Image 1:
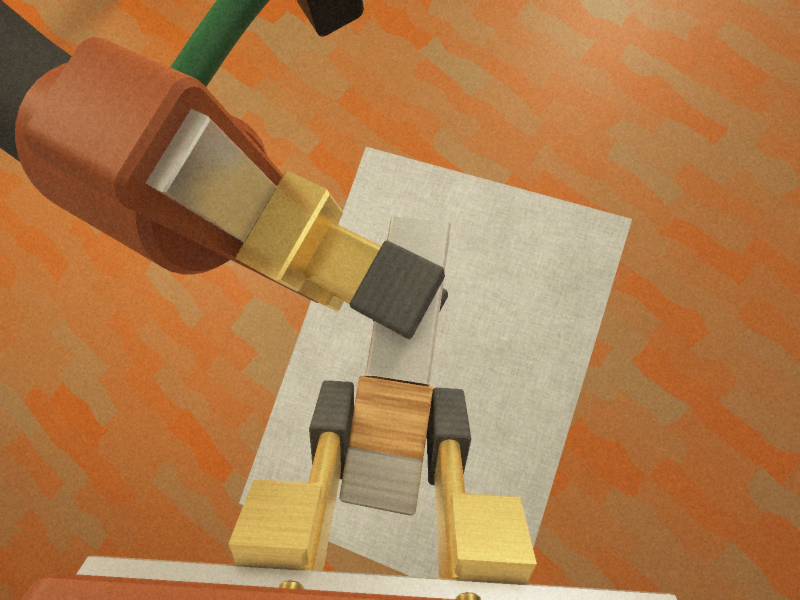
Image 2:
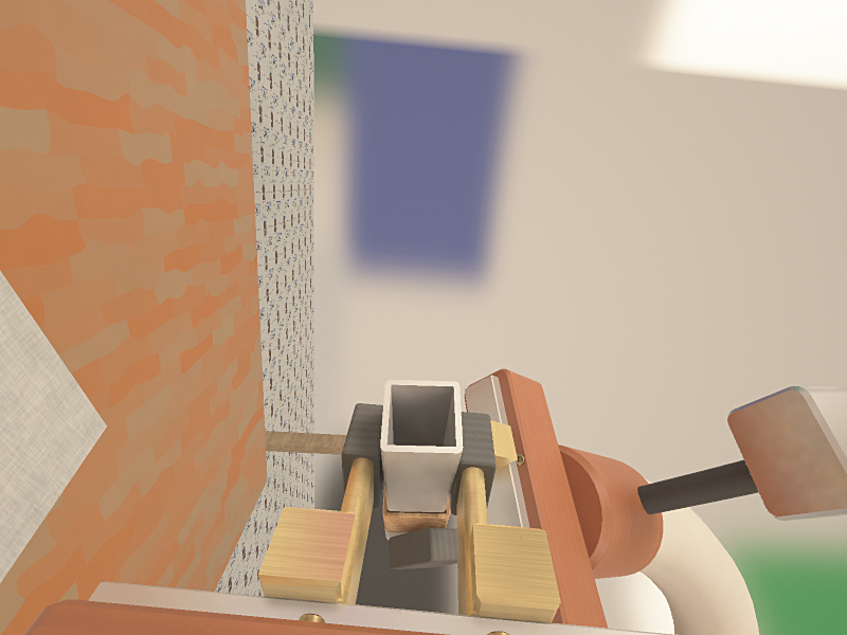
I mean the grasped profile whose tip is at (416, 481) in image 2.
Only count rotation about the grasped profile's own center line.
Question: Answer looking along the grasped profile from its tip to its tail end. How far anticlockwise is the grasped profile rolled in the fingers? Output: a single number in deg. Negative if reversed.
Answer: -3.5
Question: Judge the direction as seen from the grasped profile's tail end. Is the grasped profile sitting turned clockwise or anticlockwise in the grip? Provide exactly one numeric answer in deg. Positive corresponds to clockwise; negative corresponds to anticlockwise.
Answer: -3.5
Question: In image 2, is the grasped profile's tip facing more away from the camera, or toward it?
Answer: Away
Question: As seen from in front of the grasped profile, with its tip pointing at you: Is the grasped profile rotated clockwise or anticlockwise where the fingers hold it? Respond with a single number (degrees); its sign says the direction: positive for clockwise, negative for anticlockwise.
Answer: 3.5
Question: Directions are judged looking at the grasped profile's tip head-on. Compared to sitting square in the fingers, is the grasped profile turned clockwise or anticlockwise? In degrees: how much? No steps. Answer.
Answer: Clockwise, 3.5°
